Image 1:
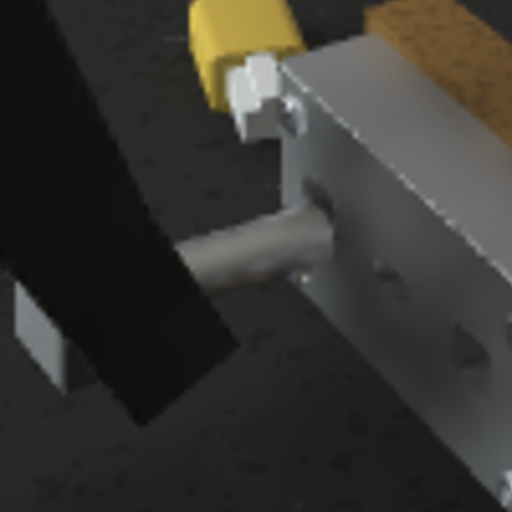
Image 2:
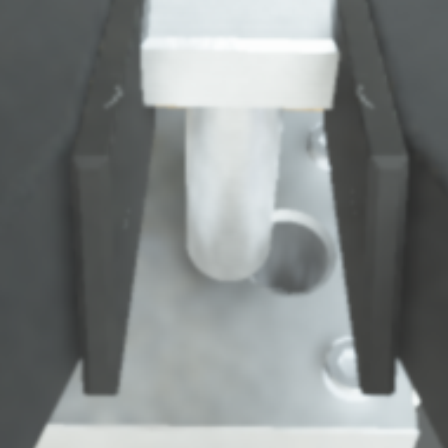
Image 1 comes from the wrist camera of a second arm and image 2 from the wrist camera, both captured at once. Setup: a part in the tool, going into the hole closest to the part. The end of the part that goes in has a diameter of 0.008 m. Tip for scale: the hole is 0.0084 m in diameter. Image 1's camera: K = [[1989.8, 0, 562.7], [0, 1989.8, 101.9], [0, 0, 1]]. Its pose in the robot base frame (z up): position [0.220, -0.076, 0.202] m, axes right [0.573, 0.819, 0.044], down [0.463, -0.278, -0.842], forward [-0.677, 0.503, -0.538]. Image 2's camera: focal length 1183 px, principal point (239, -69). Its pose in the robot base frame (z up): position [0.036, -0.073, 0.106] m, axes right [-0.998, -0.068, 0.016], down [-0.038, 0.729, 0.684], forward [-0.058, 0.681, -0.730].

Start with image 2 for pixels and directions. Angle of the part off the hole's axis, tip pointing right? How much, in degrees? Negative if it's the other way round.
1
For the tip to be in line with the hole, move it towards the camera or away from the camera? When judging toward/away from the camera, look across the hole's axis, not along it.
away
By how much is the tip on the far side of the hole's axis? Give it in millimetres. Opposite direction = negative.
-2.1
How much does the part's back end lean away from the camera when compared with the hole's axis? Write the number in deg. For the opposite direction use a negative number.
-4
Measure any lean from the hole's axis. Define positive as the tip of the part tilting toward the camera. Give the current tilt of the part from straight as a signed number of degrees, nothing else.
-4
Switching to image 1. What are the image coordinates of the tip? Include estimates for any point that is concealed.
(318, 232)
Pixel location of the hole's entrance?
(318, 208)
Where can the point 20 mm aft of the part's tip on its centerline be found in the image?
(183, 274)
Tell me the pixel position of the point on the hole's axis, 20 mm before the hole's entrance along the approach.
(185, 255)
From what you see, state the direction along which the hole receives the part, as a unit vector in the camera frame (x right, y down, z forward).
[0.81, -0.28, 0.51]
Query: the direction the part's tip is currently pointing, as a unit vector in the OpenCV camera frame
[0.79, -0.24, 0.57]
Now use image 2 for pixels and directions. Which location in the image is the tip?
(228, 242)
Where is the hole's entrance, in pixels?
(287, 252)
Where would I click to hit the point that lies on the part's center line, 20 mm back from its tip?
(233, 126)
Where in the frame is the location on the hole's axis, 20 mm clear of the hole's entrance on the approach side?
(307, 128)
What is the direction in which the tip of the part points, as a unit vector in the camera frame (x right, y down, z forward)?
[-0.03, 0.68, 0.73]
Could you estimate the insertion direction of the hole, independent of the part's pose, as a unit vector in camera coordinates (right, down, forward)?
[-0.06, 0.73, 0.68]
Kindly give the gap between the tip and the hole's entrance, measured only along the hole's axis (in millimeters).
3.5
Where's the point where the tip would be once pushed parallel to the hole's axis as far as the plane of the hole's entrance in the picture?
(226, 261)
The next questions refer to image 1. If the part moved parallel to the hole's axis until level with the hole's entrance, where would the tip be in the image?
(341, 224)
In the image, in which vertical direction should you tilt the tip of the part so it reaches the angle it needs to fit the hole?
Up
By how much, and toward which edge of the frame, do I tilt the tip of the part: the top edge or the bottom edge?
2° toward the top edge
